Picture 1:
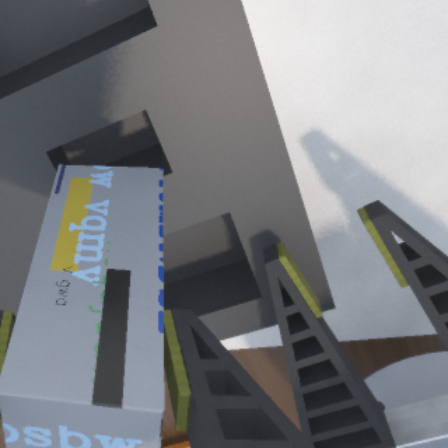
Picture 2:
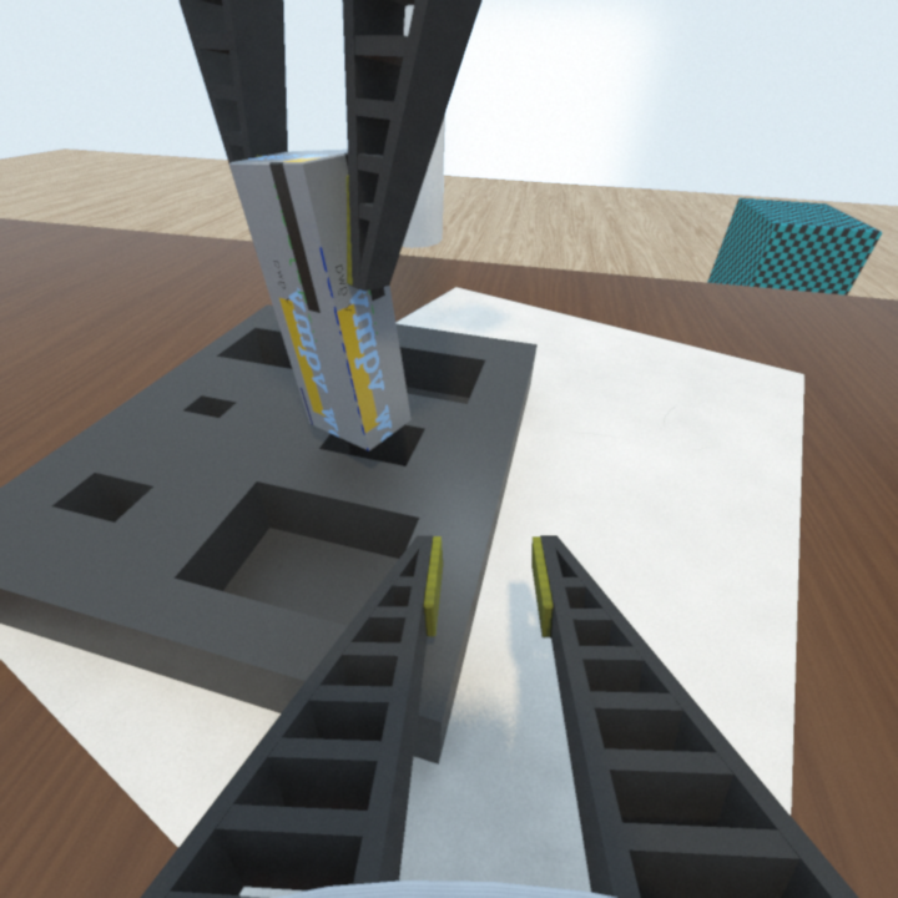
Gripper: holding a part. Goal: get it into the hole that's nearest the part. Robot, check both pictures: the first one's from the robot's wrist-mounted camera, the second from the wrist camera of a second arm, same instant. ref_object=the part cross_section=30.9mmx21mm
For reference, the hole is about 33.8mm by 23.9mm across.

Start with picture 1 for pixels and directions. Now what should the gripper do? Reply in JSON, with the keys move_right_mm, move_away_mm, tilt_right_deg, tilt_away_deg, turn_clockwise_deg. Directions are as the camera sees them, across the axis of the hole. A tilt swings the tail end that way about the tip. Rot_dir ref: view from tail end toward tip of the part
{"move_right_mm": 0.8, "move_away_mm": -5.8, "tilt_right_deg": 7, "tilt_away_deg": -3, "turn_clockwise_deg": -23}
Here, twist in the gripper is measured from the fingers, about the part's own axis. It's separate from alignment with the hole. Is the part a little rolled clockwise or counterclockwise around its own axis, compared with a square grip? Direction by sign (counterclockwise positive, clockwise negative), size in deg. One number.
0
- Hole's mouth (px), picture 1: (109, 162)
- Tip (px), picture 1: (109, 194)
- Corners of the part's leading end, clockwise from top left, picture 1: (59, 164), (162, 167), (158, 224), (62, 219)
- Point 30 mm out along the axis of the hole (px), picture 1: (114, 213)
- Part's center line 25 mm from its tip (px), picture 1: (103, 245)
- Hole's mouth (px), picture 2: (373, 438)
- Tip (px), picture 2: (360, 422)
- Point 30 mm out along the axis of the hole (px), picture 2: (368, 368)
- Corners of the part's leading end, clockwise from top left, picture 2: (310, 424), (352, 398), (411, 420), (369, 451)
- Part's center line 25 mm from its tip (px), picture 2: (345, 359)
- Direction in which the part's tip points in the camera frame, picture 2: [0.09, 0.80, 0.60]
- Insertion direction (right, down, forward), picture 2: [-0.03, 0.78, 0.62]
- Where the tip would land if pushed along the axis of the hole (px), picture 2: (362, 445)
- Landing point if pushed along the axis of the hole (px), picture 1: (108, 178)
